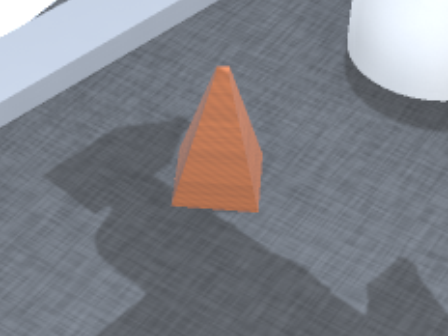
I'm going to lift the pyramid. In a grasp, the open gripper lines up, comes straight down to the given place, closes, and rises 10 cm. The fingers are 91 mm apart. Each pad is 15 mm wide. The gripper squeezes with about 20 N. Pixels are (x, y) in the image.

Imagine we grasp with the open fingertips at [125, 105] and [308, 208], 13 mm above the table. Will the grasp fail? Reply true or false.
false
